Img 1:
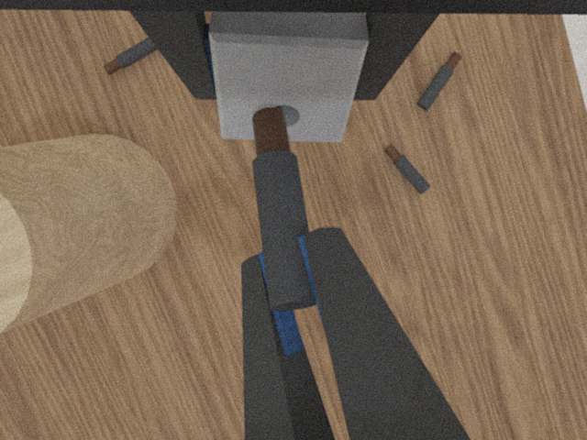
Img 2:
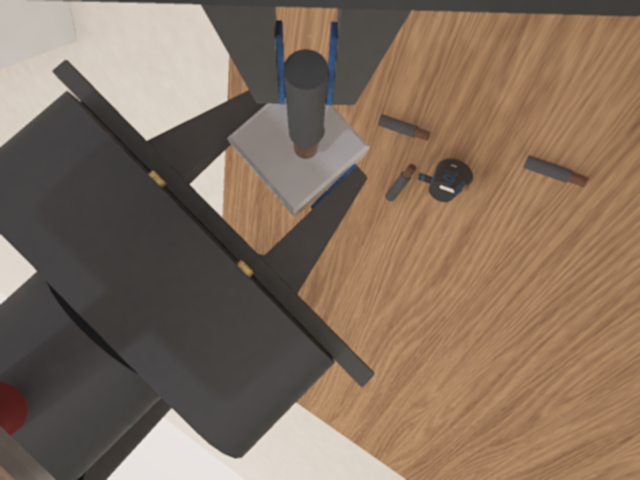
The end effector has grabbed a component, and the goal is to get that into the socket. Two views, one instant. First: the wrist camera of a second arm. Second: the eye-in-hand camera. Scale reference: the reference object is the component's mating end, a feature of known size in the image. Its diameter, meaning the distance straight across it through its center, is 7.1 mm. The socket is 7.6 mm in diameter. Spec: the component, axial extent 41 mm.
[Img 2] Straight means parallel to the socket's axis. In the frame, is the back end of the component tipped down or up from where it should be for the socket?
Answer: up

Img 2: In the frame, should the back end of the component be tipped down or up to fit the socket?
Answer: down

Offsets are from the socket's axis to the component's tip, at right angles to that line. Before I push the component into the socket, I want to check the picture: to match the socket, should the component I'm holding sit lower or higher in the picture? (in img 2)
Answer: higher

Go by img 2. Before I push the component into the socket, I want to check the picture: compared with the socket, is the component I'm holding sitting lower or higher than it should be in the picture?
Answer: lower

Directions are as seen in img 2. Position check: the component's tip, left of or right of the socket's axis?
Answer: left

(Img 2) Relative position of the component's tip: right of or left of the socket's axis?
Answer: left
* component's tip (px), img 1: (268, 116)
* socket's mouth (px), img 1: (283, 116)
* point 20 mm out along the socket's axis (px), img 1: (284, 188)
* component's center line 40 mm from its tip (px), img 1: (294, 300)
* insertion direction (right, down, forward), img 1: [-0.01, -0.88, 0.47]
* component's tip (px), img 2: (306, 148)
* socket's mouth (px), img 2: (312, 130)
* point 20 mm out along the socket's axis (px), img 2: (313, 110)
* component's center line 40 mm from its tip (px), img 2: (306, 71)
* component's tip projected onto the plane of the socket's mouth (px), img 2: (305, 152)
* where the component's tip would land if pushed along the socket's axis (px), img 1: (268, 97)
